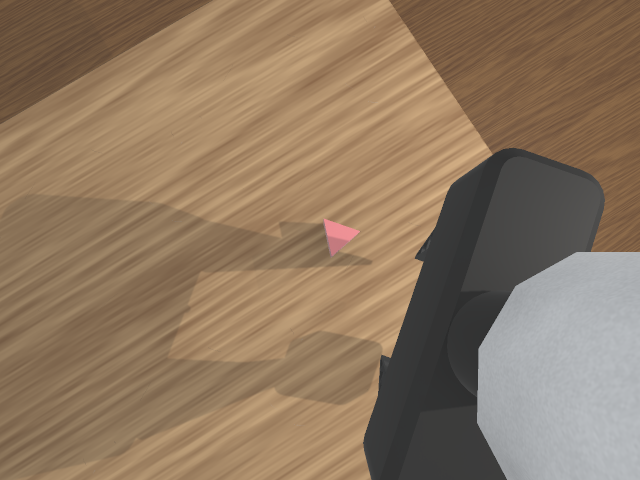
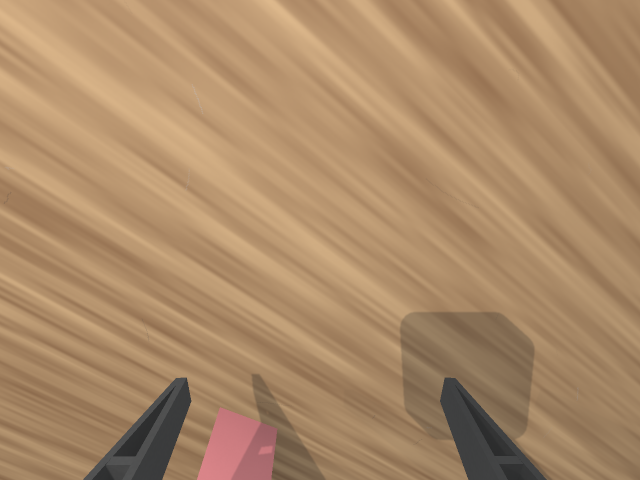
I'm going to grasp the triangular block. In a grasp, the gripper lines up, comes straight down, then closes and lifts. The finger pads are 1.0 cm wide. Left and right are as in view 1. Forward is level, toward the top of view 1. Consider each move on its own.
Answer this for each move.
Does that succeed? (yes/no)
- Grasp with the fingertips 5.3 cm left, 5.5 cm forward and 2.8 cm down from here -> yes
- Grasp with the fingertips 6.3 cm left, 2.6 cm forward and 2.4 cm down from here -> no
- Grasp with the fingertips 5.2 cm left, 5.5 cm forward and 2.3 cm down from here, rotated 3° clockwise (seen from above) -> yes
